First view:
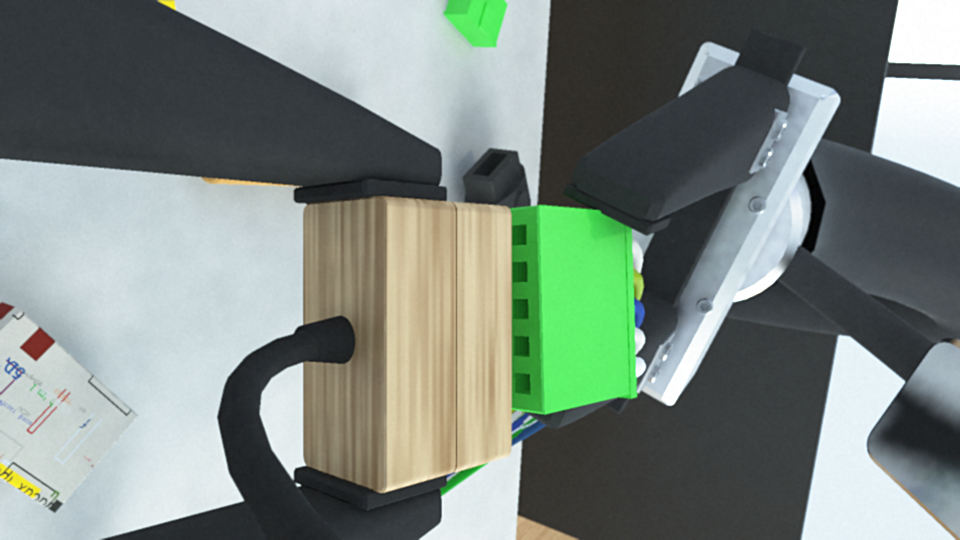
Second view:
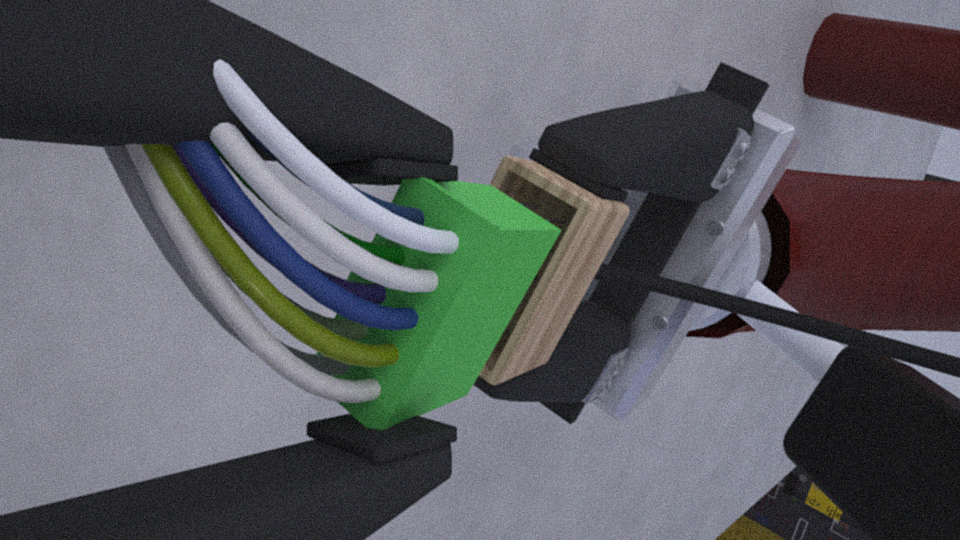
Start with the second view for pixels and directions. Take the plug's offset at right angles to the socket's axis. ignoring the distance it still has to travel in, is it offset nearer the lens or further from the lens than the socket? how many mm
further from the lens, 1 mm
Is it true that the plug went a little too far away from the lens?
Yes
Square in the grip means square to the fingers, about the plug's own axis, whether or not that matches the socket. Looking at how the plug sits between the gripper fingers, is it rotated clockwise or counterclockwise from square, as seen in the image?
Clockwise
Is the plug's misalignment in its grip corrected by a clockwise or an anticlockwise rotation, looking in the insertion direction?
Anticlockwise
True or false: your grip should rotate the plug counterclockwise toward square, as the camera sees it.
True
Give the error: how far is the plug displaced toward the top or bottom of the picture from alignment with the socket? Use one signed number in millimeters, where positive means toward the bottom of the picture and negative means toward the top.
+3 mm
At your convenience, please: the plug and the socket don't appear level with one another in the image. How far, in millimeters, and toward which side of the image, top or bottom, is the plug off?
Toward the bottom, 3 mm
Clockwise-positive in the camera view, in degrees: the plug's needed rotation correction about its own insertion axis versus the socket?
-2°
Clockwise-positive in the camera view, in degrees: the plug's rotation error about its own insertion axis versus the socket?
2°
